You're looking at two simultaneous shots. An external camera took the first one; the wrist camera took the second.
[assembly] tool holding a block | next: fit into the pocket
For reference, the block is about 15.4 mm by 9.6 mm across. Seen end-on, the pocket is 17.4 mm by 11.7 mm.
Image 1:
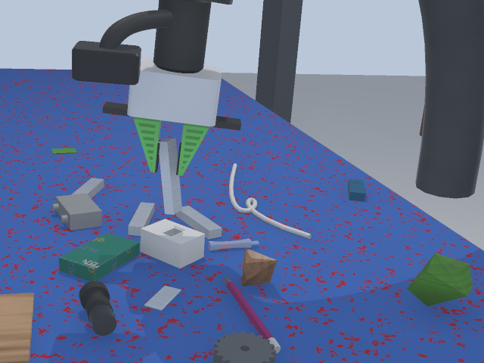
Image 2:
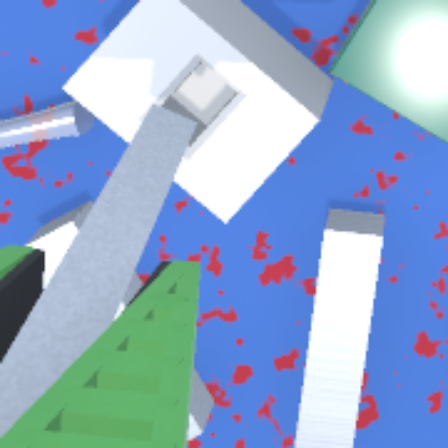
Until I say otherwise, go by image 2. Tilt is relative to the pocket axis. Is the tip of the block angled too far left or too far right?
Too far left
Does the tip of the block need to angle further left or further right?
Further right
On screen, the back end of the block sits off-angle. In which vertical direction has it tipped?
Down
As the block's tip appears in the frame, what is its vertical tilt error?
Tip tilted up
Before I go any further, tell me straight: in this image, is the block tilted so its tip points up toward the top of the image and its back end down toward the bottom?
Yes
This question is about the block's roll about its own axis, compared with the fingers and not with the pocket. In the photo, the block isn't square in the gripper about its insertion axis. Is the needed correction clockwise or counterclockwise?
Counterclockwise
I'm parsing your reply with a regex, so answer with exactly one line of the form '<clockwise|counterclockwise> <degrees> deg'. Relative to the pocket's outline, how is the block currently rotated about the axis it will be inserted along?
counterclockwise 12 deg
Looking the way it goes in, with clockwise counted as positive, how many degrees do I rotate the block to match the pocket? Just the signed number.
+12
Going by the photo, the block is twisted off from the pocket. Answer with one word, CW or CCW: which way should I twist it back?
CW
